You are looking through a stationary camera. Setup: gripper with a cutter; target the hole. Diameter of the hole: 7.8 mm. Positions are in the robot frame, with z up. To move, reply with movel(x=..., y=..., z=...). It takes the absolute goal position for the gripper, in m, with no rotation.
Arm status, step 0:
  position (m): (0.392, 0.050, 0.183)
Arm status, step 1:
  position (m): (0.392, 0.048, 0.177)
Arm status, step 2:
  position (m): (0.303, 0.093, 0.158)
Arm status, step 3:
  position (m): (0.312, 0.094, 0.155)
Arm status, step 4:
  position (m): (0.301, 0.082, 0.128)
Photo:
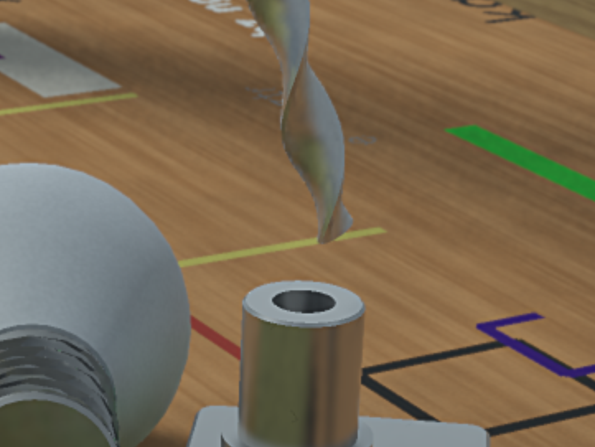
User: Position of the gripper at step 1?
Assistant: (0.392, 0.048, 0.177)
